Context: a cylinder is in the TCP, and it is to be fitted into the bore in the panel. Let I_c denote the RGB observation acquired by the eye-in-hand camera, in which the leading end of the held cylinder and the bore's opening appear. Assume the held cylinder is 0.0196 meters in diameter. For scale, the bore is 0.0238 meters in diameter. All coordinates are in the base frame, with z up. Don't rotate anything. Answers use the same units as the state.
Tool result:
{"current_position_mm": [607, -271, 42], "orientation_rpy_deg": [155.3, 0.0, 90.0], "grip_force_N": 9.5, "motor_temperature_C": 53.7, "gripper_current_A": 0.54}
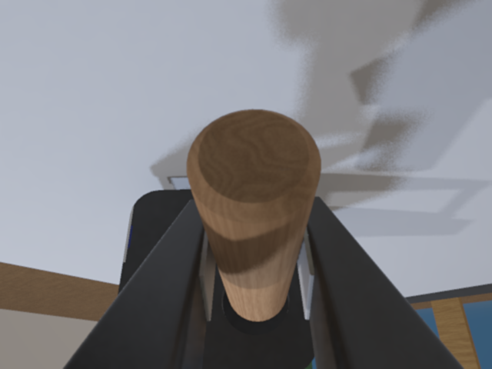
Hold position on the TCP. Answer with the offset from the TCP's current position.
[0, 0, 0]
